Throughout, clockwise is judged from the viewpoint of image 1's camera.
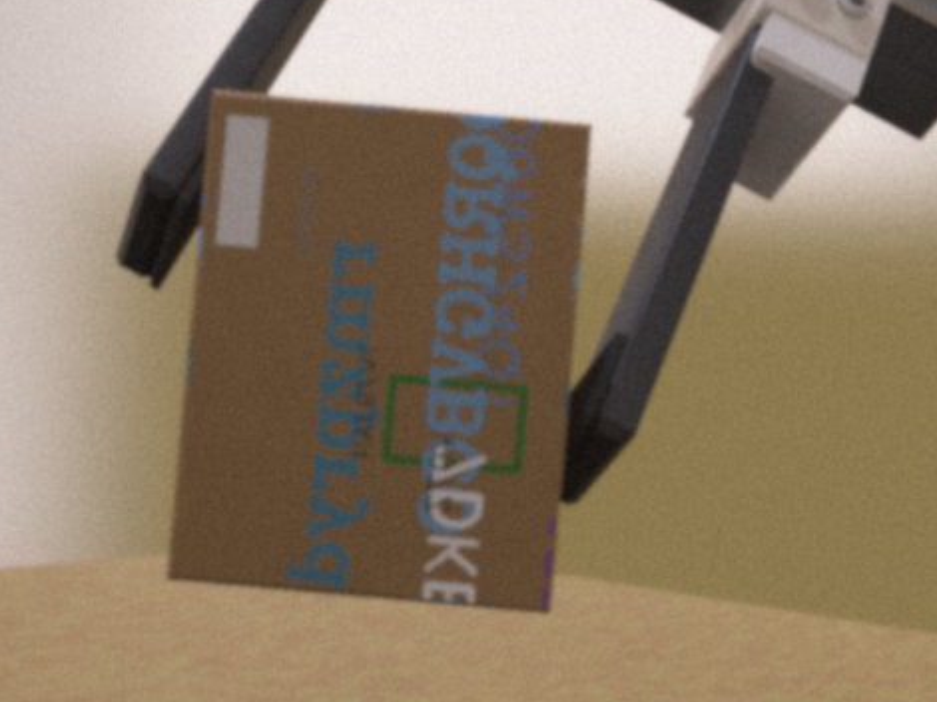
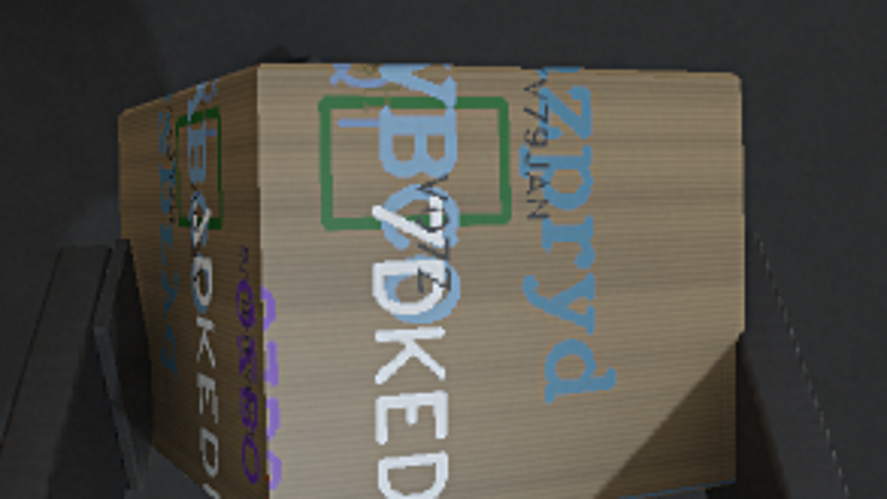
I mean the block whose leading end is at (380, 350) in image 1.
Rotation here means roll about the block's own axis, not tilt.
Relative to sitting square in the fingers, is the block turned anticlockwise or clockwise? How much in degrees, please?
anticlockwise, 23°
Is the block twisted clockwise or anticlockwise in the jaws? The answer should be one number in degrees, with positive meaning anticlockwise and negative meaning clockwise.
23
